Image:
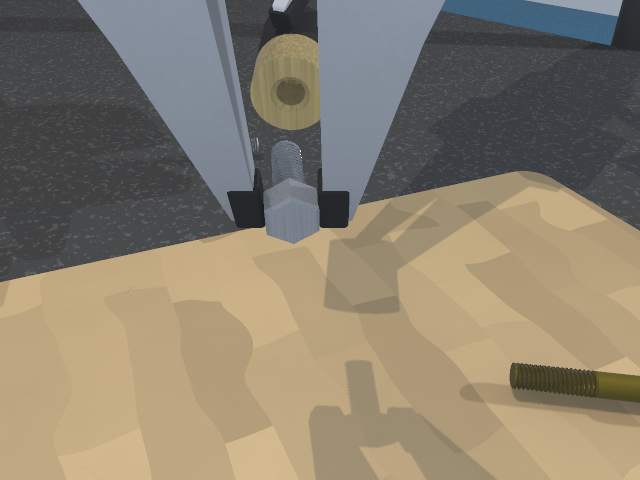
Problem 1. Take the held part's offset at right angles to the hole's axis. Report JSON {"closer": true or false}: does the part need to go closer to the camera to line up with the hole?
{"closer": true}

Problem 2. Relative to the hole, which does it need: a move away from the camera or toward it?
toward

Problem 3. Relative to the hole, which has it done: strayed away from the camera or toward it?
away

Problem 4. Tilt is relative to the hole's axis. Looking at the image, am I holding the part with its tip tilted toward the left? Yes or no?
Yes
